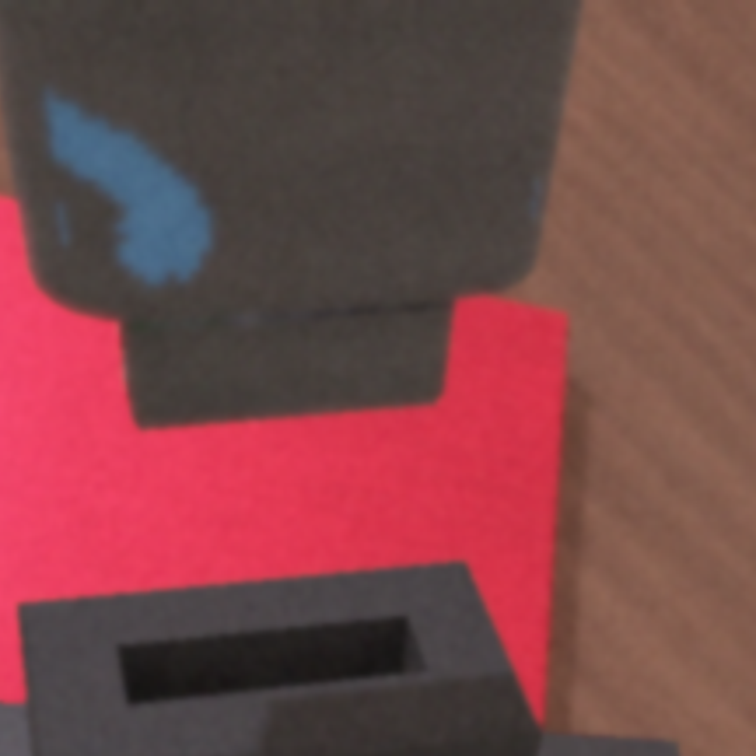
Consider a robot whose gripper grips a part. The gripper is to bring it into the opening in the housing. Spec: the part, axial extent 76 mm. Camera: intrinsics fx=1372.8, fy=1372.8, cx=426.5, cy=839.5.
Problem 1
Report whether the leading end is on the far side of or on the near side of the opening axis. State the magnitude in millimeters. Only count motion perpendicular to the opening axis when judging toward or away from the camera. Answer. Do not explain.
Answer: 0.1 mm to the far side
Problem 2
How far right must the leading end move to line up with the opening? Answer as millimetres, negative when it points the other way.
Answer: -0.4
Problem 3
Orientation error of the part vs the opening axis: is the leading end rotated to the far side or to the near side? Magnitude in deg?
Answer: 8 deg to the far side
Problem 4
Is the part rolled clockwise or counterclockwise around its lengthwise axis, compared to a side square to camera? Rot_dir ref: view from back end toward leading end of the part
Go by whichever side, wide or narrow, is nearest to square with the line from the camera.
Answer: counterclockwise
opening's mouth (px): (273, 658)
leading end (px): (285, 398)
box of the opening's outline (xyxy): [115, 615, 429, 706]
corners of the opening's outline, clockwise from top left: (115, 645), (407, 615), (429, 671), (126, 706)
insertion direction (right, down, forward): [-0.08, 0.66, 0.74]
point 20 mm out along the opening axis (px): (273, 151)
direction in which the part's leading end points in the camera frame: [-0.09, 0.55, 0.83]
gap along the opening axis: 11.7 mm
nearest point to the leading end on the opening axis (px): (273, 400)
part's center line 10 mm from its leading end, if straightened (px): (288, 90)
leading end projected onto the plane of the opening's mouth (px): (283, 656)
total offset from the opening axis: 0.4 mm
